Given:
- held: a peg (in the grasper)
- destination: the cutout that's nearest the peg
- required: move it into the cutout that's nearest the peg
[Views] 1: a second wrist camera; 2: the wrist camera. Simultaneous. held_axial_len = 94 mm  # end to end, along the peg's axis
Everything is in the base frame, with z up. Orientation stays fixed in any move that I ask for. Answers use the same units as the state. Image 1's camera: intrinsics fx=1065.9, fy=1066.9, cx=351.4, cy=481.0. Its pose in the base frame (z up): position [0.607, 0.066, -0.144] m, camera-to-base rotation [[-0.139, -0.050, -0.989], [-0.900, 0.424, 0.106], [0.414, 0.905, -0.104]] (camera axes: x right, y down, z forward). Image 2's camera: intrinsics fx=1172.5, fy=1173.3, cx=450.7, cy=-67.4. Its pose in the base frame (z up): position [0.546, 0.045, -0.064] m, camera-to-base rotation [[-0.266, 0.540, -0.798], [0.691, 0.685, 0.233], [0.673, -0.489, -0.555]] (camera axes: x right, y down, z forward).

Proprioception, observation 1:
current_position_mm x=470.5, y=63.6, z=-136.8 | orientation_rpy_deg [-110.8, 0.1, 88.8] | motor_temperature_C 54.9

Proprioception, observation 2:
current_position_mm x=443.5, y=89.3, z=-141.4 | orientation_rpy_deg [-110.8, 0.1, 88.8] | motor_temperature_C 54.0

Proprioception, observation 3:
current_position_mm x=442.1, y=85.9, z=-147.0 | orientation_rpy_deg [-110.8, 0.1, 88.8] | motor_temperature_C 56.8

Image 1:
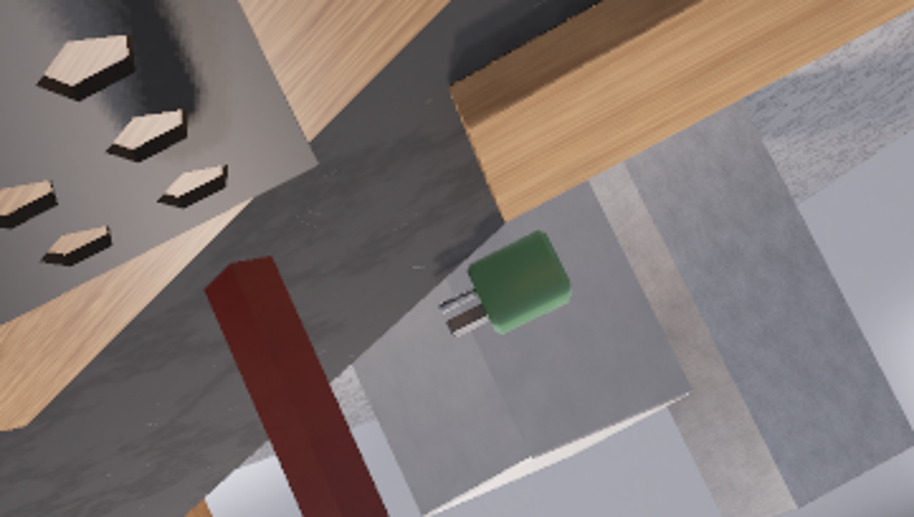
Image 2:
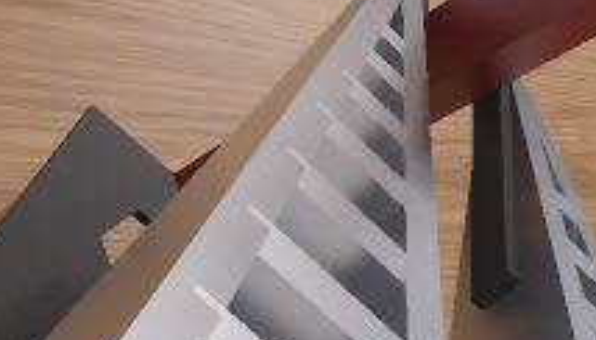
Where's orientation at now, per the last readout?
[-110.8, 0.1, 88.8]
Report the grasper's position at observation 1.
x=470.5, y=63.6, z=-136.8
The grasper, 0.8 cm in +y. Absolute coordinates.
x=442.1, y=93.9, z=-147.0
